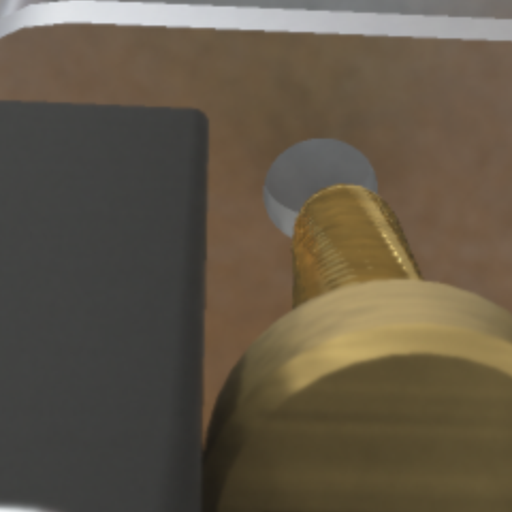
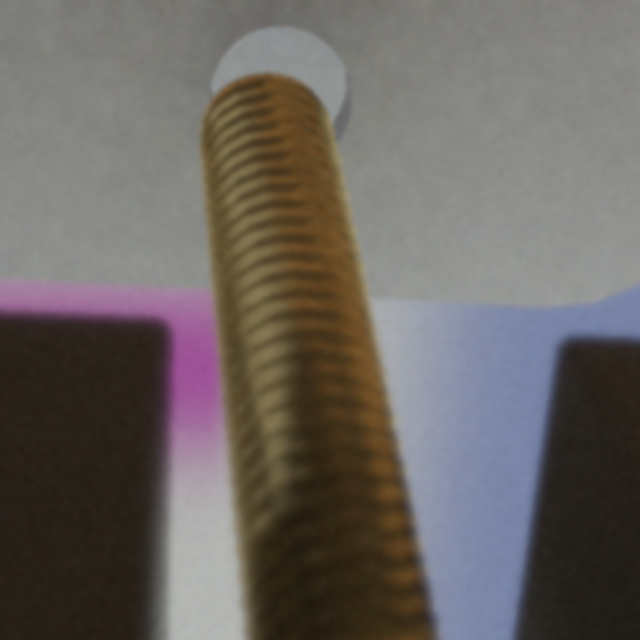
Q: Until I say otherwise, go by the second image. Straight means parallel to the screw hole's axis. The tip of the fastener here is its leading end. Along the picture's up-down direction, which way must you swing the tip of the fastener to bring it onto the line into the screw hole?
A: Downward
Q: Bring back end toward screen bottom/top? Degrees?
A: Toward screen top, 14.5°
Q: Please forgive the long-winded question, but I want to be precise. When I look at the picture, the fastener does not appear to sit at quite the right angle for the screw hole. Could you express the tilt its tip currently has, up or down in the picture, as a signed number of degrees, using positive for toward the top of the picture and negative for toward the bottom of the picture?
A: +14.5°
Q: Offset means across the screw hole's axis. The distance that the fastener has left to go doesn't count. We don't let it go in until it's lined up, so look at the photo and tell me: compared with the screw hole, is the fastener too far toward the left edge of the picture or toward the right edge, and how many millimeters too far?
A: Toward the left edge, 1.2 mm
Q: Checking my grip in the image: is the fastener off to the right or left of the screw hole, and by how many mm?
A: Left, 1.2 mm
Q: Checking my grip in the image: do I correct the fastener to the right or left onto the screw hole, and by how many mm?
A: Right, 1.2 mm
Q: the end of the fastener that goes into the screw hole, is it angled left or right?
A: left
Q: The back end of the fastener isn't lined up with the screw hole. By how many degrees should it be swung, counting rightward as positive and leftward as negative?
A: -2.9°
